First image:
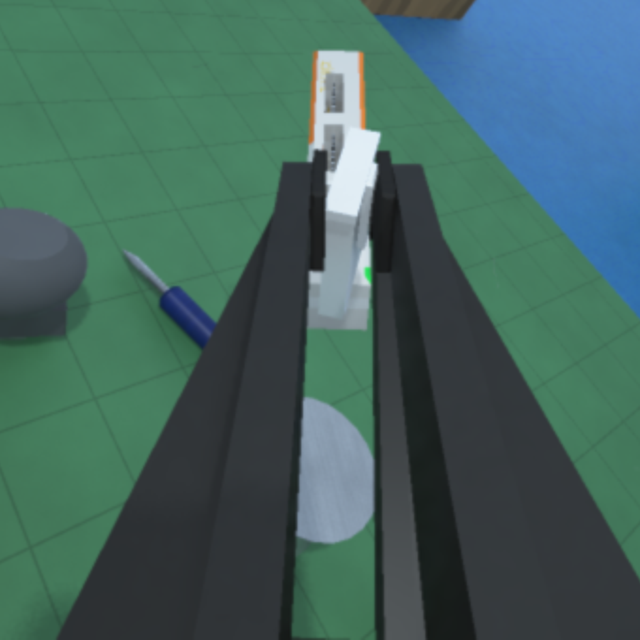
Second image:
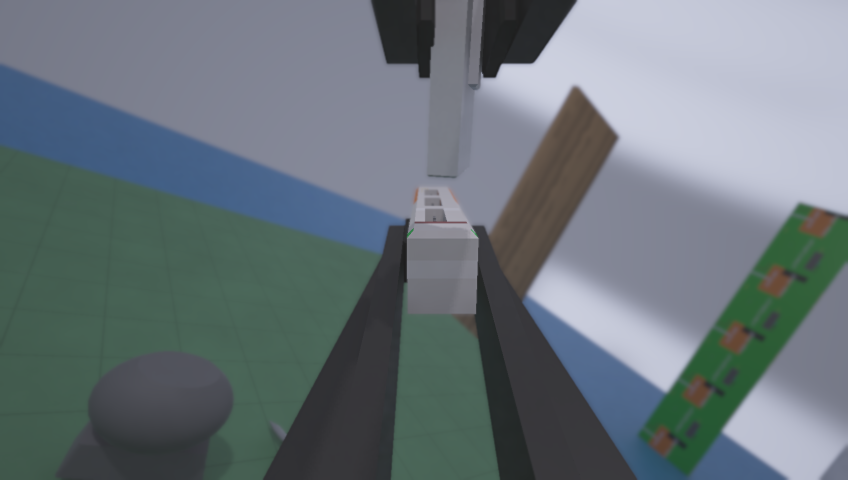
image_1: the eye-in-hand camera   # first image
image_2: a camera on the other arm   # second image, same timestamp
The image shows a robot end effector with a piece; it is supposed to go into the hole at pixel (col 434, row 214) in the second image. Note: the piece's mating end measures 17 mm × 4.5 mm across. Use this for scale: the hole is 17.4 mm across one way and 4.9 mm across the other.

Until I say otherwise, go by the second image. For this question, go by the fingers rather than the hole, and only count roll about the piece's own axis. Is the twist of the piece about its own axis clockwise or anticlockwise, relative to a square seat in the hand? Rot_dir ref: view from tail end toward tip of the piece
clockwise

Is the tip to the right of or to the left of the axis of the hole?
right

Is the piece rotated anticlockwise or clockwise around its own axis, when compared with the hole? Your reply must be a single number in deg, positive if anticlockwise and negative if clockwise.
-13

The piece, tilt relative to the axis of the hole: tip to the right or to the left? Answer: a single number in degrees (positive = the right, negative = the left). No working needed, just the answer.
-2

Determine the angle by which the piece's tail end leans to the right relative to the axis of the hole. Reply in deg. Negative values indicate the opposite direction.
2

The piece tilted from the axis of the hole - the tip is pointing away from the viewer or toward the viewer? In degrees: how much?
away, 2°

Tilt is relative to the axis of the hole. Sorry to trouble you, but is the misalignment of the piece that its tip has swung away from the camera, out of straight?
Yes

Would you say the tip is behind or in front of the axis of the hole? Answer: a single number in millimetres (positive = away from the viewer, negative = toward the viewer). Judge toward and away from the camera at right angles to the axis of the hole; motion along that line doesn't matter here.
-28.1

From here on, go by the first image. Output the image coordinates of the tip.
(341, 279)

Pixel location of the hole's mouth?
(332, 212)

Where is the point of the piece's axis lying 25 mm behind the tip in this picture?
(351, 185)

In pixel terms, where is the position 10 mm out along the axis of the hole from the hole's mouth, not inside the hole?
(333, 180)

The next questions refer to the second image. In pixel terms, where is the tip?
(450, 172)

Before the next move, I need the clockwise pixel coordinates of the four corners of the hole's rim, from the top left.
(424, 208), (443, 208), (447, 221), (424, 221)

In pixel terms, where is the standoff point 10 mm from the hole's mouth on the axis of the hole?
(435, 173)

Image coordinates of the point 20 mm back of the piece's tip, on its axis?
(457, 37)

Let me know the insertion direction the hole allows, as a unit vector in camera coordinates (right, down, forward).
[0.00, 0.97, 0.24]

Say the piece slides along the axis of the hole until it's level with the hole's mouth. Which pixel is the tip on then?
(449, 244)

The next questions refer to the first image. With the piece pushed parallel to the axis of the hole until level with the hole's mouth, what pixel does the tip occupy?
(339, 318)

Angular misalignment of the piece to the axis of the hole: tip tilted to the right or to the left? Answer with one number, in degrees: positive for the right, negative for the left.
-2
